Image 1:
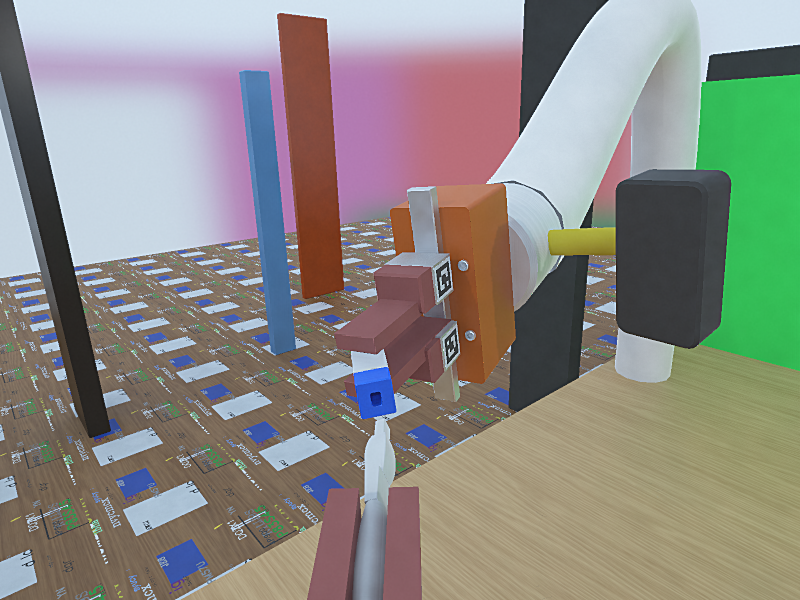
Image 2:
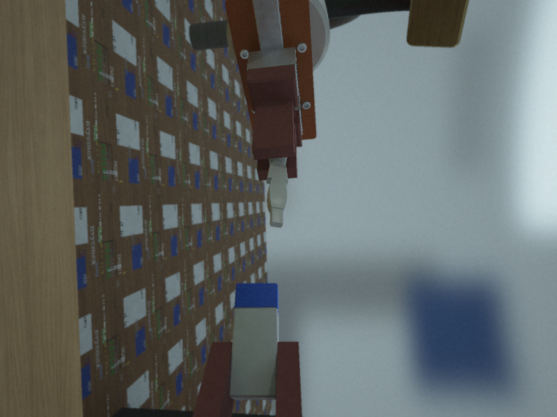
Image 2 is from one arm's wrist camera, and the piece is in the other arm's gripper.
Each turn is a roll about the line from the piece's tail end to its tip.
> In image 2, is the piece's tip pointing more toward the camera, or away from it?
Toward
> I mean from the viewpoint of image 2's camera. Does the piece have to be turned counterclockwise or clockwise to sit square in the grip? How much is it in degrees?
Counterclockwise, 19°
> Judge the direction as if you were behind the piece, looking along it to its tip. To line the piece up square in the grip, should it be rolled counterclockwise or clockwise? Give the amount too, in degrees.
Clockwise, 19°
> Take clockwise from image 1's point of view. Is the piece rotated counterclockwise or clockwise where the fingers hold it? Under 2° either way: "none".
Counterclockwise
